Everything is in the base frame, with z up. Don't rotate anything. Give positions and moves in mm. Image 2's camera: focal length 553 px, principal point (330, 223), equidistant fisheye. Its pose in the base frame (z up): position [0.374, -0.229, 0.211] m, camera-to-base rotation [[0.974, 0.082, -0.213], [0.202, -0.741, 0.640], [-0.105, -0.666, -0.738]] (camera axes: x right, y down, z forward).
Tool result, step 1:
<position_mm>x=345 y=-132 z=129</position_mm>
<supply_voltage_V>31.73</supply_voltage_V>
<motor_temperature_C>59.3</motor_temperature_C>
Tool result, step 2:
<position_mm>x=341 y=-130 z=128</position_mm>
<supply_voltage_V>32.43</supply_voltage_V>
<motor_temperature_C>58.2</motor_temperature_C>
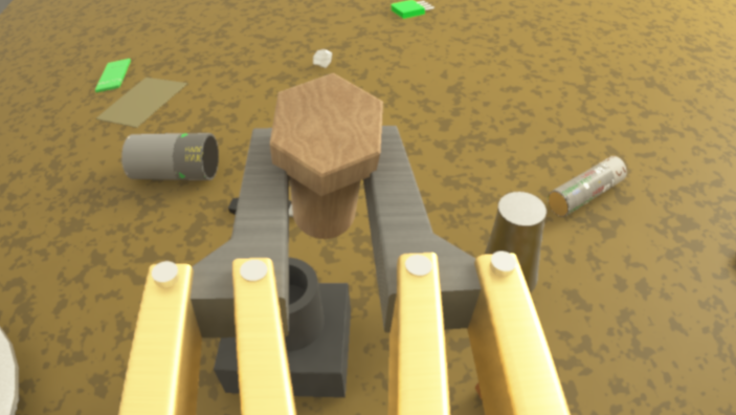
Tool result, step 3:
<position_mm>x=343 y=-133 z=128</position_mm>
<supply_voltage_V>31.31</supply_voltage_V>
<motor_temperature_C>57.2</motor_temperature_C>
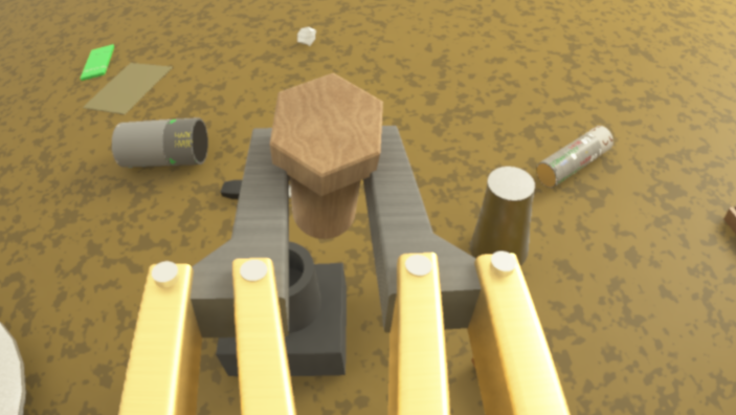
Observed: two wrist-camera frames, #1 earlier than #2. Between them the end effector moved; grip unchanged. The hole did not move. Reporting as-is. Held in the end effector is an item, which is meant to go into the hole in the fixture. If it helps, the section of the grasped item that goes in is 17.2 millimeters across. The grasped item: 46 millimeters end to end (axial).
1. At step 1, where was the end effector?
x=345 y=-132 z=129

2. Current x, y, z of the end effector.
x=343 y=-133 z=128

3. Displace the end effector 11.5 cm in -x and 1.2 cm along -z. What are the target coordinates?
x=228 y=-133 z=116
